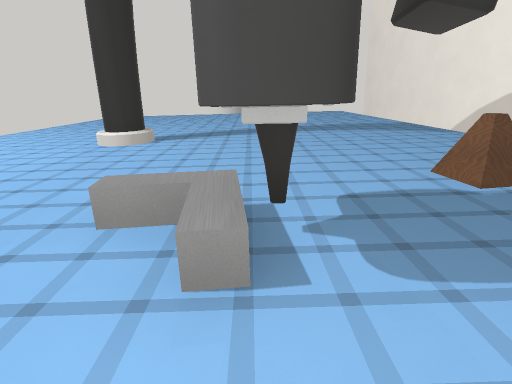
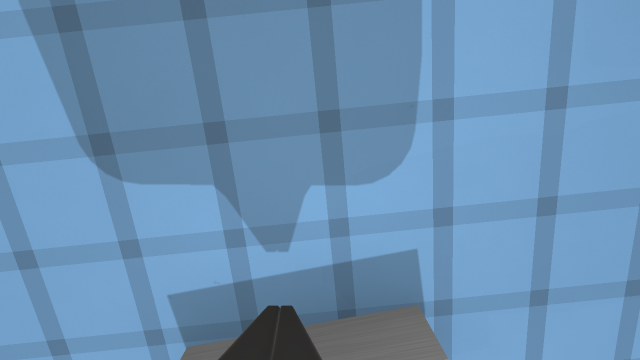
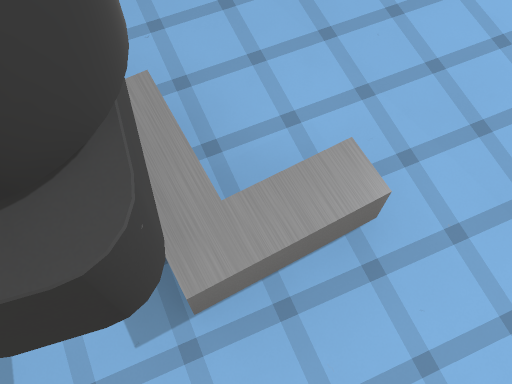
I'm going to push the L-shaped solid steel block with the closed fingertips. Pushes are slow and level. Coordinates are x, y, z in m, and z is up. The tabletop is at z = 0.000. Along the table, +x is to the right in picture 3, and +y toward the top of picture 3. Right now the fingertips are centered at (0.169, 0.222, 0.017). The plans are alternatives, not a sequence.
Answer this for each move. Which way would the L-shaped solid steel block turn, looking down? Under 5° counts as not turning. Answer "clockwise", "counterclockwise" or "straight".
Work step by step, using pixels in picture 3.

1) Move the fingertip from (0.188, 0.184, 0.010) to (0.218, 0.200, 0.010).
Center of mass: (219, 195)
Path: (132, 333) to (219, 287)
Looking along the push, its line passes 0.032 m right of the center of mass.
Pushing on the right turns it counterclockwise.
Answer: counterclockwise

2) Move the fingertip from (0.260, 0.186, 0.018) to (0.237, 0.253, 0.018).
Center of mass: (219, 195)
Path: (340, 324) to (271, 151)
Looking along the push, its line passes 0.025 m right of the center of mass.
Pushing on the right turns it counterclockwise.
Answer: counterclockwise

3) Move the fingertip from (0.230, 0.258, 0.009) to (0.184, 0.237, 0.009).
Center of mass: (219, 195)
Path: (254, 150) to (137, 197)
Looking along the push, its line passes 0.015 m right of the center of mass.
Pushing on the right turns it counterclockwise.
Answer: counterclockwise
